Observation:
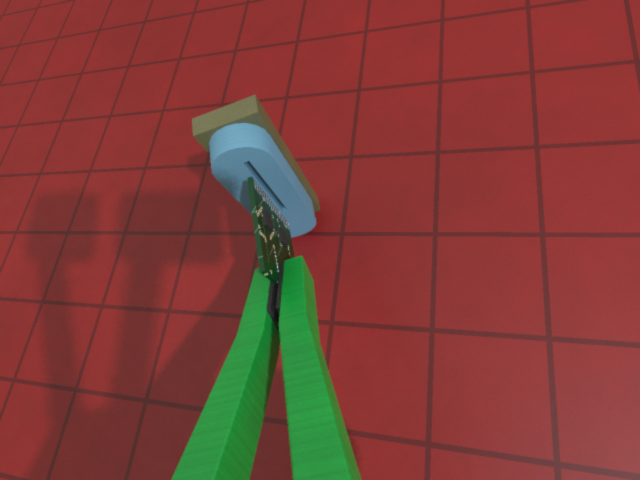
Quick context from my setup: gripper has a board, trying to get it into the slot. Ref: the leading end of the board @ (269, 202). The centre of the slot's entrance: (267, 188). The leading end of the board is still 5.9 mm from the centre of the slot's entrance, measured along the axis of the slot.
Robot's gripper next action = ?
It's lined up and straight, so slide it straight in.
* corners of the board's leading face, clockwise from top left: (247, 177), (251, 175), (288, 222), (284, 223)
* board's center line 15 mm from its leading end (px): (275, 239)
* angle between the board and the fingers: 32°
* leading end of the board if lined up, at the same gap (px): (269, 202)
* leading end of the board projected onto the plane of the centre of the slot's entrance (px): (267, 188)
